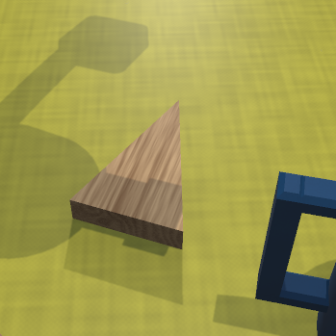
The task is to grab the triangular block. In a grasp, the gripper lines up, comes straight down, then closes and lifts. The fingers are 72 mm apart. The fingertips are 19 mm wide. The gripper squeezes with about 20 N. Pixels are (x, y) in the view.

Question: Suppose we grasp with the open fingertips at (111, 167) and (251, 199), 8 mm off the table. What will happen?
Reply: A finger hits the triangular block on the way in.
